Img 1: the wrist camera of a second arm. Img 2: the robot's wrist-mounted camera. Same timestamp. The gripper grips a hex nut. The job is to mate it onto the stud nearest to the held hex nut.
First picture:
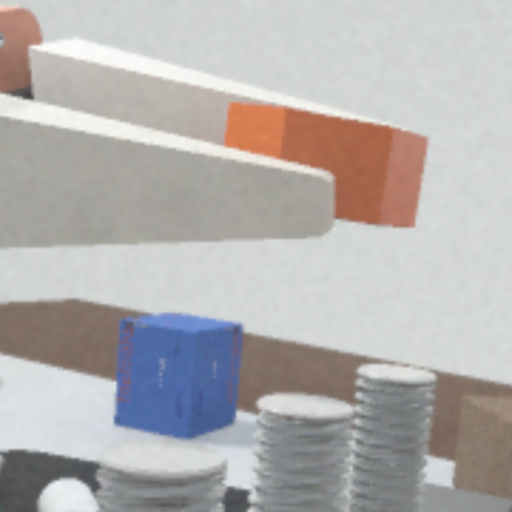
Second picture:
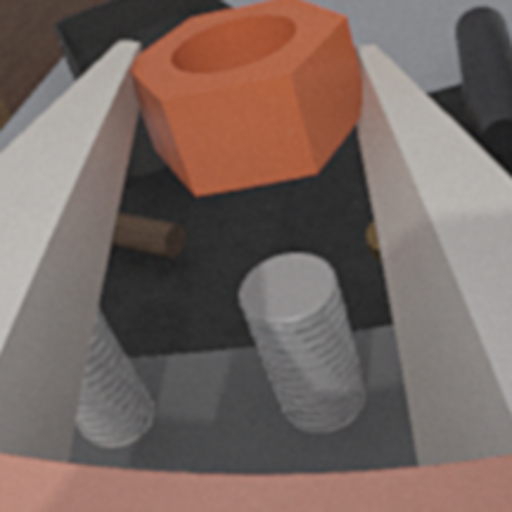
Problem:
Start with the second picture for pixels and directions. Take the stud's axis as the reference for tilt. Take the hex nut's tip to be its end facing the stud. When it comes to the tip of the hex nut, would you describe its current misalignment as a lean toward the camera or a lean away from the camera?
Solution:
Toward
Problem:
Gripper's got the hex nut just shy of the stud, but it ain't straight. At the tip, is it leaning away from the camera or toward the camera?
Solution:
Toward
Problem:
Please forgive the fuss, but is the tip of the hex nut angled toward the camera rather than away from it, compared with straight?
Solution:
Yes
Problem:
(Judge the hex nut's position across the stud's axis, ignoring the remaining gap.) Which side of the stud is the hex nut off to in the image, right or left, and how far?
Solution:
Right, 4.1 mm
